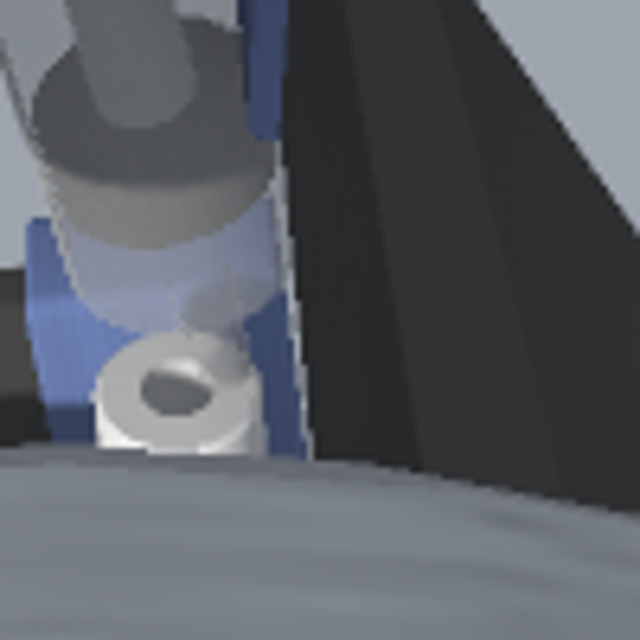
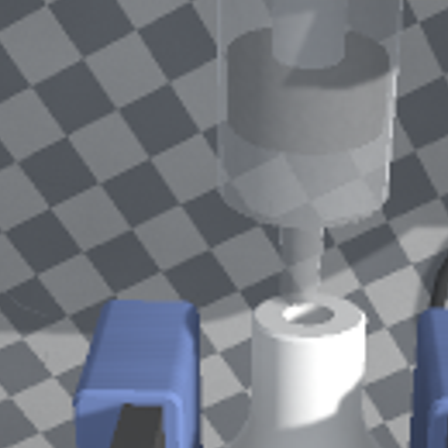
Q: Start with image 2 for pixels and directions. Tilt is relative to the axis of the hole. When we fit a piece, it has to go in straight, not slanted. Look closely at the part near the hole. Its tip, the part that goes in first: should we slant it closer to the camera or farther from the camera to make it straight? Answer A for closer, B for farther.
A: A
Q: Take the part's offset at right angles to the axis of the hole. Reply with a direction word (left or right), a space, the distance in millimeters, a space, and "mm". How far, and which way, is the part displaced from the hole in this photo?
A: left 1.0 mm
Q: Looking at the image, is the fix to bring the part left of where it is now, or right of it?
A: The fix is to bring it right.
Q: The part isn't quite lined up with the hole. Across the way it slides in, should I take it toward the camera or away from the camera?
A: toward
